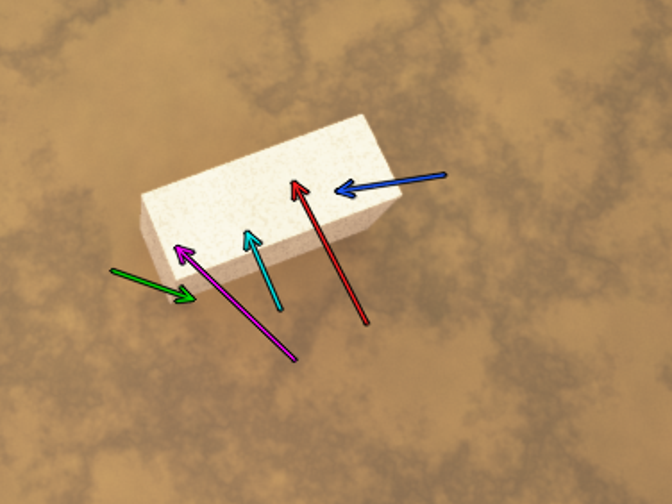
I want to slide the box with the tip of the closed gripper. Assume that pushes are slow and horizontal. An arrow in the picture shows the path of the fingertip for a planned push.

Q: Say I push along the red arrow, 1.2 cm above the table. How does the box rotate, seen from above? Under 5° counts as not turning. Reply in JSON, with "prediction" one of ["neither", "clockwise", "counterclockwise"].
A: {"prediction": "counterclockwise"}
